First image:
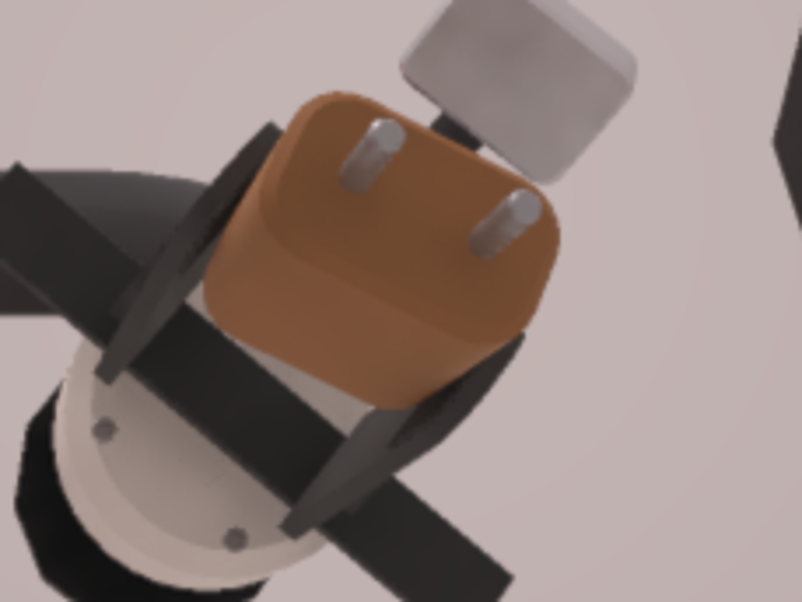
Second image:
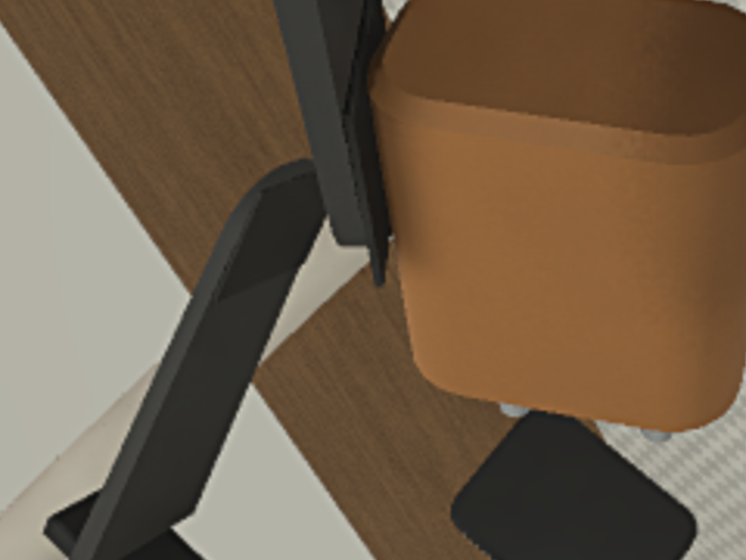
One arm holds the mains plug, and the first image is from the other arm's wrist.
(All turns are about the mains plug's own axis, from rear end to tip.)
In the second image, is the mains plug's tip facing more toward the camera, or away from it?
Away

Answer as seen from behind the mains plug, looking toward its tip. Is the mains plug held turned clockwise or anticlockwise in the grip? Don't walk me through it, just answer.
Clockwise

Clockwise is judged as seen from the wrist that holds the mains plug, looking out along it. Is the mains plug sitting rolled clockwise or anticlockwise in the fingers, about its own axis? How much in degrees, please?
Clockwise, 14°
